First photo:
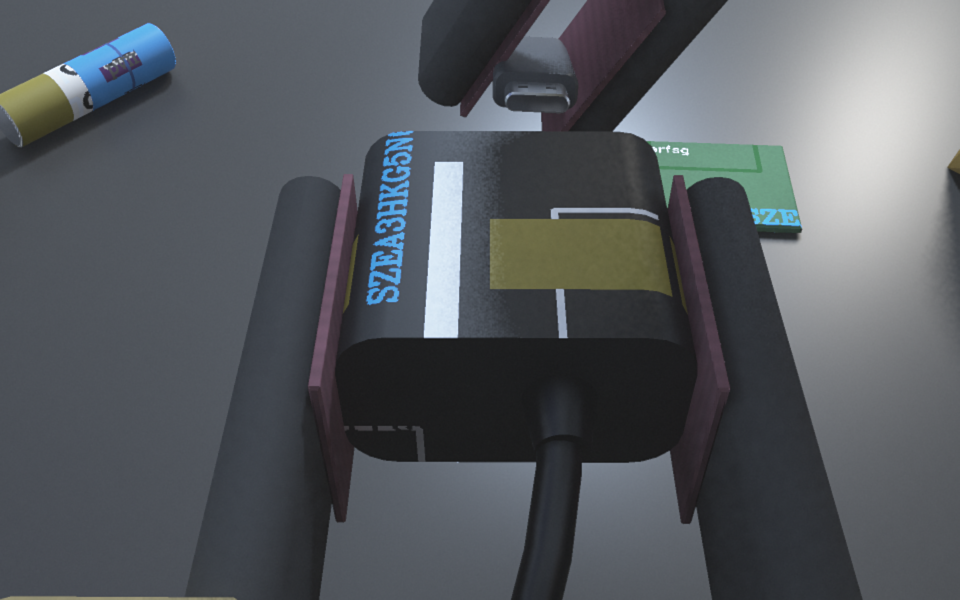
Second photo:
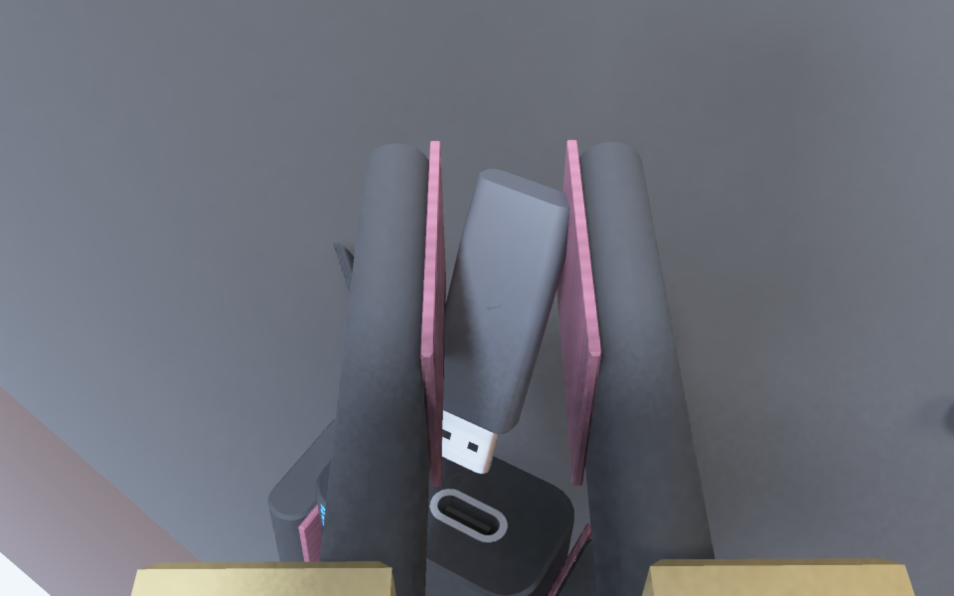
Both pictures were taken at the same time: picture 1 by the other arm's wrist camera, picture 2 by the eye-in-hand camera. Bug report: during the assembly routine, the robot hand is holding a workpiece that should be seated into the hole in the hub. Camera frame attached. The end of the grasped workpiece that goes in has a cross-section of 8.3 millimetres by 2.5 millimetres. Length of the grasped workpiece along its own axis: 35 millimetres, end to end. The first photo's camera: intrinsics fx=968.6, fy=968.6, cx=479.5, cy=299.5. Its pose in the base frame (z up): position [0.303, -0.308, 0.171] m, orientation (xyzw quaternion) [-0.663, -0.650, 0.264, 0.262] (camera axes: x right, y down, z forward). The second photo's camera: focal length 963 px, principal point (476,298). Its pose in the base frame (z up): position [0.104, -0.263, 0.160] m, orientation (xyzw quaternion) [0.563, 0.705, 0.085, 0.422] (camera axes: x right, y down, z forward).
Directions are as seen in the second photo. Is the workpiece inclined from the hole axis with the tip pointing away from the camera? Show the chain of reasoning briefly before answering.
Tip at (458,458)
30 mm back along its center line: (516,234)
If it were straight, that would be at (463,277)
The difference has a component of 60.6 px away from the camera
At about 6.38 px/mm, that's 60.6 / 6.38 = 9.5 mm
Its back end leans asin(9.5 / 30) = 18° that way, so its tip points toward the camera
=> no
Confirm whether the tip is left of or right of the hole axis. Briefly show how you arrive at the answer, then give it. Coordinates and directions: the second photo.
Tip at (458,458), hole at (468,515)
Gap along the axis ≈ 14.6 mm
Pushed straight in, it lands at (455,525)
Its miss has a component of 12.1 px left
Scale that way ≈ 7.54 px/mm
Offset = 12.1 / 7.54 = 1.6 mm
=> left
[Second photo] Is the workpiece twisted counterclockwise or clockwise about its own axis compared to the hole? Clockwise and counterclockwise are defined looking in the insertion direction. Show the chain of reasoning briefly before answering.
Across its tip, its midline runs from (428,444) to (487,472)
Matched to the hole, that would run from (429,444) to (487,473)
So it's rolled about 2° counterclockwise
=> counterclockwise
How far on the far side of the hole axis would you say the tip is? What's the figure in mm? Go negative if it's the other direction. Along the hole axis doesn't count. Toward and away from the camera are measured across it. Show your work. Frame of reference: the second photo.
The second photo: tip at (458,458), hole at (468,515)
The first photo: tip at (537,103), hole at (546,189)
Let g be the gap along the axis, d the offset away from the second photo's camera, and s the offset to the right in the second photo
s ≈ -1.6 mm
In the second photo it looks 6.6 mm out along the axis: 0.55 g + 0.84 d + 0.01 s = 6.6
In the first photo it looks 11.0 mm out along the axis: 0.64 g - 0.64 d - 0.43 s = 11.0
Solving: g = 14.5 mm, d = -1.6 mm
=> -1.6
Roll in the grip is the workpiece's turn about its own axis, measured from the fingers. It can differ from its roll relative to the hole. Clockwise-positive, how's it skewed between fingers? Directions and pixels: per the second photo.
+25°
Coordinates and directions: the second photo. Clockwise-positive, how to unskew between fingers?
-25°
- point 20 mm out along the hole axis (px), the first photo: (540,93)
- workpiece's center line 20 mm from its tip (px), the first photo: (532,71)
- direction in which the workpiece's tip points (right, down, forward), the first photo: [-0.02, 0.42, -0.91]
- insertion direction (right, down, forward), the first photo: [-0.01, 0.72, -0.70]
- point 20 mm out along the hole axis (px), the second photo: (472,420)
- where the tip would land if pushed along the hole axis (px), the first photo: (541,175)
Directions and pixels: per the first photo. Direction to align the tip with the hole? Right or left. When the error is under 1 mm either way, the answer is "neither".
neither
